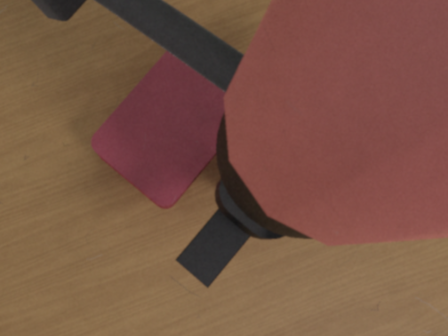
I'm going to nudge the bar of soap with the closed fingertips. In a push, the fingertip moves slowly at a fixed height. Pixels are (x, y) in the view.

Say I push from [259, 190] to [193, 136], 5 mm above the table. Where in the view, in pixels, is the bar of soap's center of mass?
[178, 121]

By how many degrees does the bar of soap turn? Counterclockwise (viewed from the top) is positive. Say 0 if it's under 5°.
0
